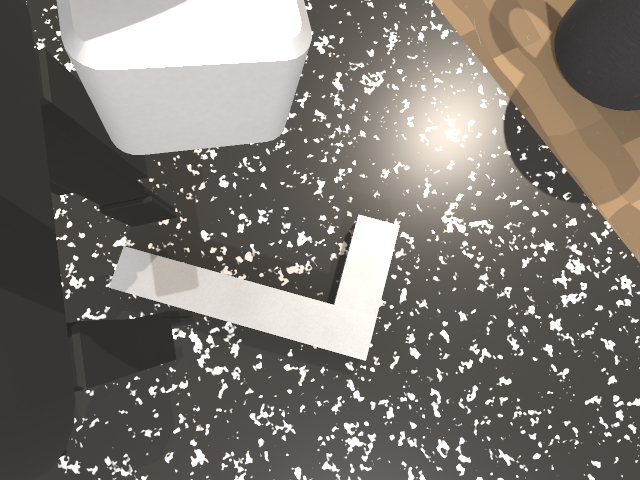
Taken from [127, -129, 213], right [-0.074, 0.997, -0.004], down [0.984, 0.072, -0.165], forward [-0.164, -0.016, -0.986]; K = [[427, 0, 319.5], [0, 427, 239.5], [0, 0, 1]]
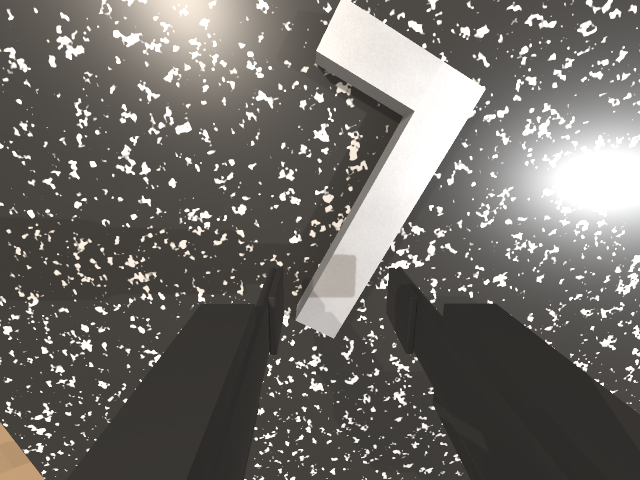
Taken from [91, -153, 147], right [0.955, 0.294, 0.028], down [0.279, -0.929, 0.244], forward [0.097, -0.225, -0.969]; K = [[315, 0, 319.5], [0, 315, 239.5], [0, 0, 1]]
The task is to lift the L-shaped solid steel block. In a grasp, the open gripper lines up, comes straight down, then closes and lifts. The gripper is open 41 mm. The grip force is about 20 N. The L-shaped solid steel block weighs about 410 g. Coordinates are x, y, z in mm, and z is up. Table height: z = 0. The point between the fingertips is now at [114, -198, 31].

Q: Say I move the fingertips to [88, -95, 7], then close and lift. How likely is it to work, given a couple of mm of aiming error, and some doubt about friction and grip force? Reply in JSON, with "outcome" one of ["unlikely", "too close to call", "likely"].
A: {"outcome": "unlikely"}

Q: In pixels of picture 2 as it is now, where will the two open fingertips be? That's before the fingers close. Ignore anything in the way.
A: [293, 9] and [398, 12]
